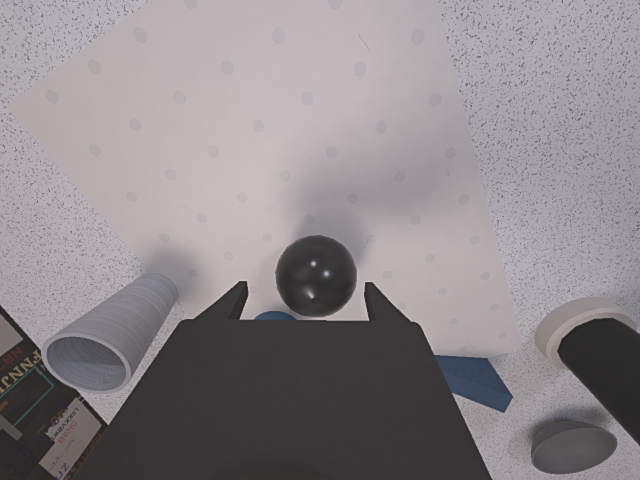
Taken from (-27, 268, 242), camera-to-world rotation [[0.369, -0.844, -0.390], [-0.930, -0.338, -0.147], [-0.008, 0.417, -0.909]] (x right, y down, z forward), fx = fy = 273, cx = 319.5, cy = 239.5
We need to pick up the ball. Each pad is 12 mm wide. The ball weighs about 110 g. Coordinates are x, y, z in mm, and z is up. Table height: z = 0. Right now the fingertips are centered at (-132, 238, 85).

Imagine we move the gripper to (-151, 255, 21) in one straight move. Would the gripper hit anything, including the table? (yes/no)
yes
